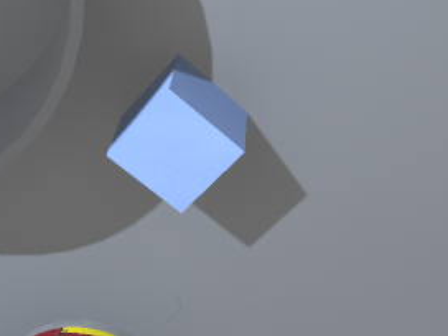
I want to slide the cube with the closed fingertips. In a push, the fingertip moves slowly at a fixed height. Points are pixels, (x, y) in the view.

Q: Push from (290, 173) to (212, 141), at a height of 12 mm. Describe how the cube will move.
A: It slides along with almost no turn.
